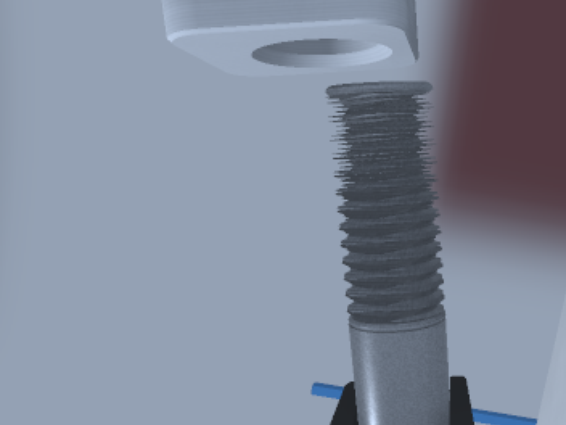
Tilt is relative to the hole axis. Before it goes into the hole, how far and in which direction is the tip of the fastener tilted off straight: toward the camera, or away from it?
6° toward the camera

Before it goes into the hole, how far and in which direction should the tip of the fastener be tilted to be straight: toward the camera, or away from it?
6° away from the camera

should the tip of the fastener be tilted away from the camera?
yes

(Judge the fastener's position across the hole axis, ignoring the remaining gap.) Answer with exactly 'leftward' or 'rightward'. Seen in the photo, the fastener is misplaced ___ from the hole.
rightward

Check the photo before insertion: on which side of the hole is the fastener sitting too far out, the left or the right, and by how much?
The right, 9.6 mm

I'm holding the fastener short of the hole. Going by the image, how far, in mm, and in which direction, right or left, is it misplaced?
9.6 mm, right

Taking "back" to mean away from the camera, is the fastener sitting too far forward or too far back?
too far forward

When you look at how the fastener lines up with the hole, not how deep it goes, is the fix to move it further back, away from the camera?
Yes

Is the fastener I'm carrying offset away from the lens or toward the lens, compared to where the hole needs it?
It's offset toward the lens.
